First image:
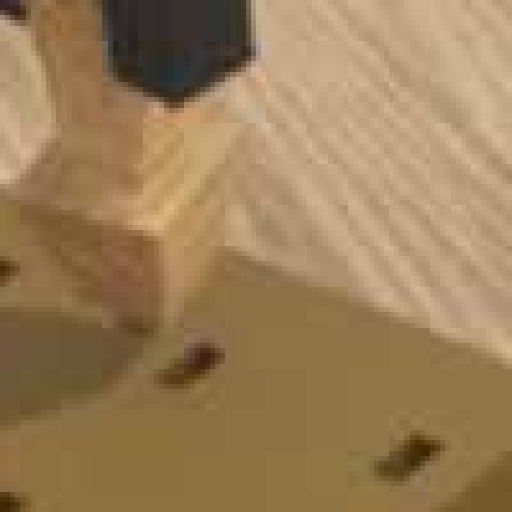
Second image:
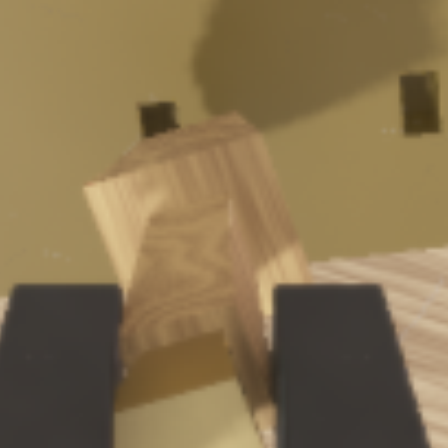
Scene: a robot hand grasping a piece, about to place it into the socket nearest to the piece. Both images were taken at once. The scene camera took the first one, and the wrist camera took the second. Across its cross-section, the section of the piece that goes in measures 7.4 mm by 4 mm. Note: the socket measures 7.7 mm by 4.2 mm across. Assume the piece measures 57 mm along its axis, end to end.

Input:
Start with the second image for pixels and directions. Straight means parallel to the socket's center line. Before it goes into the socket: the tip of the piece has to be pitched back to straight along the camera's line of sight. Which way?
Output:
Toward the lens
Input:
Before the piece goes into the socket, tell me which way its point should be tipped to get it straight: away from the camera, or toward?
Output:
Toward
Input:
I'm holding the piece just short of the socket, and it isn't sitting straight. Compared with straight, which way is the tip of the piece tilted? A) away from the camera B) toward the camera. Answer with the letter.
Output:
A
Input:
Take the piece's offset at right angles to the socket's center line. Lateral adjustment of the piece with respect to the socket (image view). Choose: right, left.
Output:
Left
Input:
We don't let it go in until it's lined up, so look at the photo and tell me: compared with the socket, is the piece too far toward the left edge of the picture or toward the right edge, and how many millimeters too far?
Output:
Toward the right edge, 4.9 mm
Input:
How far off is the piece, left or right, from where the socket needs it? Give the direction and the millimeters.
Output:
4.9 mm right
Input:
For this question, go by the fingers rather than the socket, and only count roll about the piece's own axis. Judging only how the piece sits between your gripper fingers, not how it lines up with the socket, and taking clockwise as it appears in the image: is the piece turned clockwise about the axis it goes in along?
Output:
No
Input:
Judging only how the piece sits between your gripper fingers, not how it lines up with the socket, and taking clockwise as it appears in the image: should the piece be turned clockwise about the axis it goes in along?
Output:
Yes
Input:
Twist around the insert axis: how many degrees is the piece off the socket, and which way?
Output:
13°, counterclockwise
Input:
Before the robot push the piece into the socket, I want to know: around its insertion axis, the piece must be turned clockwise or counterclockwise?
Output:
Clockwise
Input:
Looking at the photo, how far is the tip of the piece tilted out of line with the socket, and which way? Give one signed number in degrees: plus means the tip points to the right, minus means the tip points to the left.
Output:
3°
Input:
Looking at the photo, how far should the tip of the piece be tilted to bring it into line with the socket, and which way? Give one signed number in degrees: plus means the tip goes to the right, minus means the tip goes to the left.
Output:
-3°
